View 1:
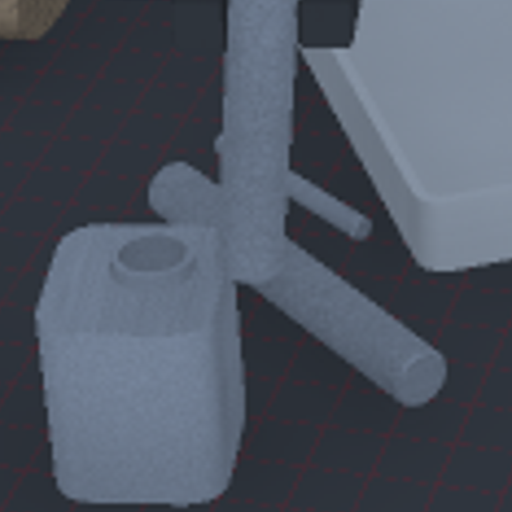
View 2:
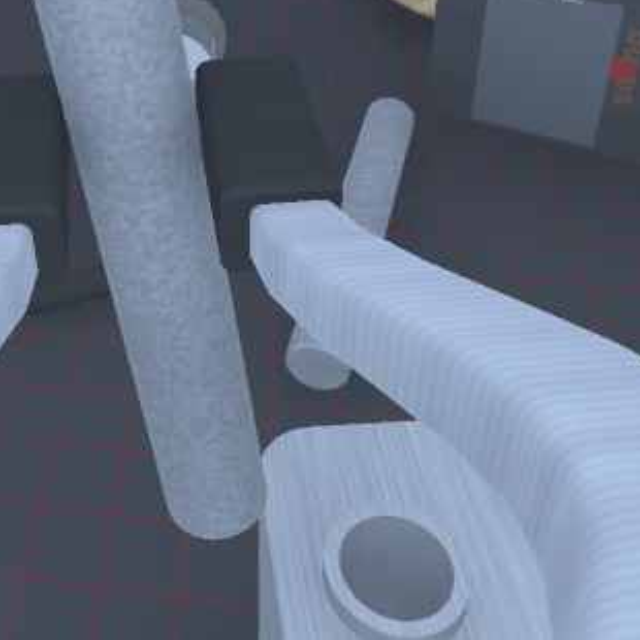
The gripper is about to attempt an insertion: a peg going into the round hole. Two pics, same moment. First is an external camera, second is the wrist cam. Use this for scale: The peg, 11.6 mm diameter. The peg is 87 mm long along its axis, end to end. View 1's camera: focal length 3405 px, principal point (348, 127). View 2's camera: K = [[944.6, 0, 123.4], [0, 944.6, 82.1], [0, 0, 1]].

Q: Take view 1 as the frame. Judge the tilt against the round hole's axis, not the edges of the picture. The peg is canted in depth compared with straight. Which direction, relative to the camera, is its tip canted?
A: Away from the camera
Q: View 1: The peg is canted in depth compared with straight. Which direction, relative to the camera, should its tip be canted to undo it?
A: Toward the camera
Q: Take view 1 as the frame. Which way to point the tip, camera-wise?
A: Toward the camera.
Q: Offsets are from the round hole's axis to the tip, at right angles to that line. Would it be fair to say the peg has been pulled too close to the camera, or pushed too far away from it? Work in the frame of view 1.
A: pulled
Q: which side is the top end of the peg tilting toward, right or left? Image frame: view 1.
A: right
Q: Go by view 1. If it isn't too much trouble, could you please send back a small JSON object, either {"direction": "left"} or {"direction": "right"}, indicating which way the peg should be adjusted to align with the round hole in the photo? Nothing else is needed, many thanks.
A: {"direction": "left"}
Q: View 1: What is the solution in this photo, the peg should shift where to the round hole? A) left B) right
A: A
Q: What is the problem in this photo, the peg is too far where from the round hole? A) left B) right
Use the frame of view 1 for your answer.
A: B
